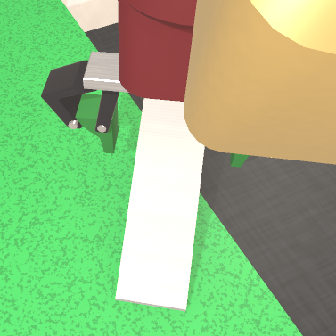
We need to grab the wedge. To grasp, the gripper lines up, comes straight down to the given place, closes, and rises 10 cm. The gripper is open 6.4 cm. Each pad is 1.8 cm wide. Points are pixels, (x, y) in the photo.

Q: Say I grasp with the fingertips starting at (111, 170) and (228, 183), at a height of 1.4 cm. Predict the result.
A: It's held firmly, and lifts cleanly.
